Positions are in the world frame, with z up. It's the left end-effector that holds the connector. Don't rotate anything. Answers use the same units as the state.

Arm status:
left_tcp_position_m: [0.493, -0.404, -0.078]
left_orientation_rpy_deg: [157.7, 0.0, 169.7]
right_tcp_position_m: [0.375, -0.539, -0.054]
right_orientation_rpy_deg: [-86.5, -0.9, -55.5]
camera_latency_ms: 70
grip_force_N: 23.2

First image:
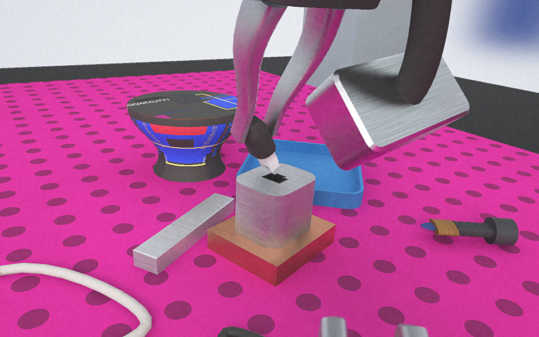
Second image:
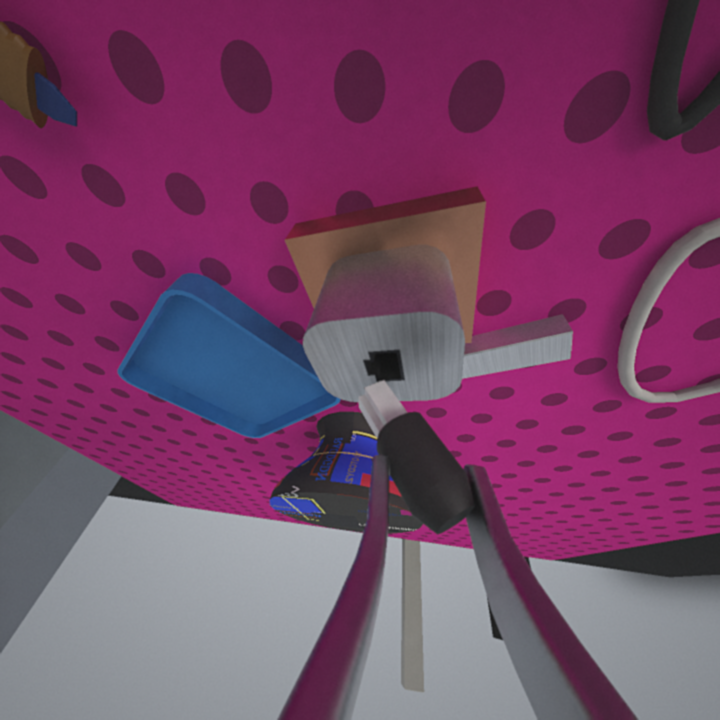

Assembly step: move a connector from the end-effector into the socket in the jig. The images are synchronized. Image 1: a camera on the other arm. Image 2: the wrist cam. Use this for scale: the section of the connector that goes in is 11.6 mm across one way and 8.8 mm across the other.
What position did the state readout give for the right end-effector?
[0.375, -0.539, -0.054]
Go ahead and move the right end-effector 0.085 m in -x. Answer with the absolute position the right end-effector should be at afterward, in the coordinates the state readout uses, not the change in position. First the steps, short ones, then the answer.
Now at [0.375, -0.539, -0.054]
Move by [-0.085, 0.000, 0.000]
x: 0.375 - 0.085 = 0.290
y: -0.539 + 0.000 = -0.539
z: -0.054 + 0.000 = -0.054
Answer: [0.290, -0.539, -0.054]
